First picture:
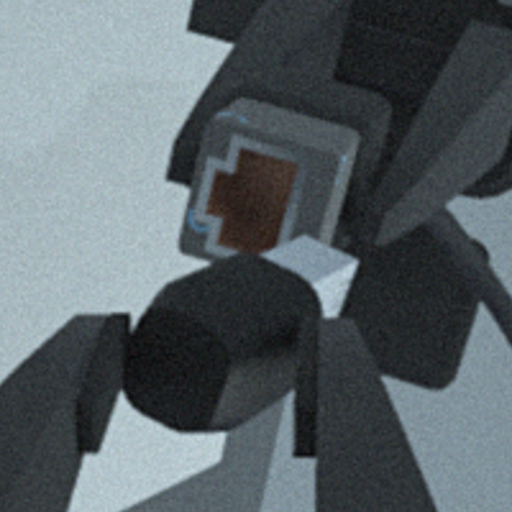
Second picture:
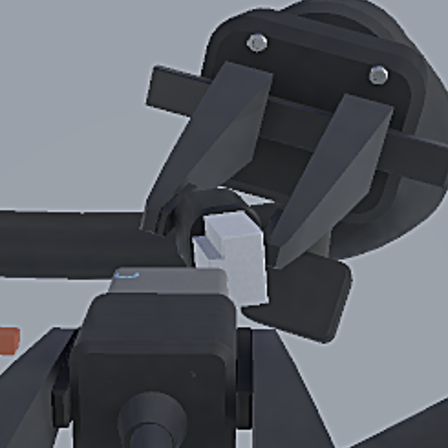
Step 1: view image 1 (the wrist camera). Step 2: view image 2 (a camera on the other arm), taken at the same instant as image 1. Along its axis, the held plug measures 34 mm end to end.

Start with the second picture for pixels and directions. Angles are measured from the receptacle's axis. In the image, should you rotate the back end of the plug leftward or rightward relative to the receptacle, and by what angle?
Rightward, 12°
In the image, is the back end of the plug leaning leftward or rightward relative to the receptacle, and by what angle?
Leftward, 12°
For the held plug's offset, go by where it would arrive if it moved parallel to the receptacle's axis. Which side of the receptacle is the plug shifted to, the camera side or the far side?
The camera side, 4.8 mm.
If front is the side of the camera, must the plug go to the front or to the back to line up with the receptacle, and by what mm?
To the back, 4.8 mm.
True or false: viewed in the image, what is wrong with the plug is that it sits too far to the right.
True
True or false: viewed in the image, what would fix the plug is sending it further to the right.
False
